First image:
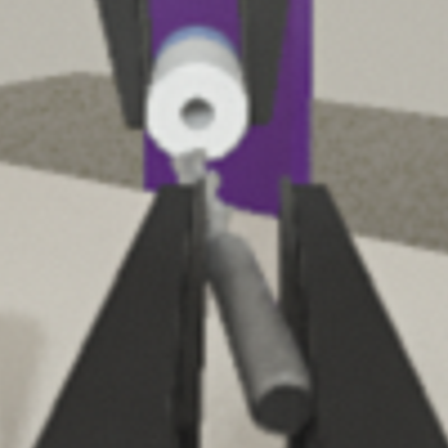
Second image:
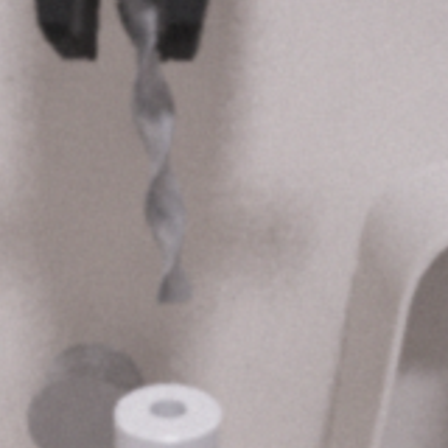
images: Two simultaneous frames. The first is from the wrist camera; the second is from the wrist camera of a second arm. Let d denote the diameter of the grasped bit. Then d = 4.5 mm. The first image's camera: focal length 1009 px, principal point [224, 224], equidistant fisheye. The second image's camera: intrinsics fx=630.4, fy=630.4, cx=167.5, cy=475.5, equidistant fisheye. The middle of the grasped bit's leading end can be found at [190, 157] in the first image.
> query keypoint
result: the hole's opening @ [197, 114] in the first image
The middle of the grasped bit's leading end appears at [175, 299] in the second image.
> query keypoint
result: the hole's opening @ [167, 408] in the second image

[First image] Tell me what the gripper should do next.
Swing the grasped bit's rear end 6 deg left and 4 deg farther from the camera, pivoting on its leading end. Shift the grasped bit 0.8 mm right and 1.2 mm closer to the camera. Then slide it straight in.
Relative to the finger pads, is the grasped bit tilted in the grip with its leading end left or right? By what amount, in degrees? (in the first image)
8 deg left
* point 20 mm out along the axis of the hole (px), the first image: [197, 165]
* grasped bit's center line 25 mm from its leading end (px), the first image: [216, 225]
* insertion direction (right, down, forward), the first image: [-0.03, -0.39, 0.92]
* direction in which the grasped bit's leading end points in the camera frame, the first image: [-0.13, -0.32, 0.94]
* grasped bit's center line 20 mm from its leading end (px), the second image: [154, 126]
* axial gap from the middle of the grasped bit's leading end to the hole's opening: 13.9 mm
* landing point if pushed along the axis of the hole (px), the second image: [174, 404]
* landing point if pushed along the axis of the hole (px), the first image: [191, 122]
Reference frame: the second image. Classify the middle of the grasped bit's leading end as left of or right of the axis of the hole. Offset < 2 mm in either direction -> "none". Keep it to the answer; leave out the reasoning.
none
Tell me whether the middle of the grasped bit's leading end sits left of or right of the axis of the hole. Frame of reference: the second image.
right
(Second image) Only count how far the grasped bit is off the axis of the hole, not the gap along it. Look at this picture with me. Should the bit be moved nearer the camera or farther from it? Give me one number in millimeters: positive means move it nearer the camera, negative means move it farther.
+1.1 mm
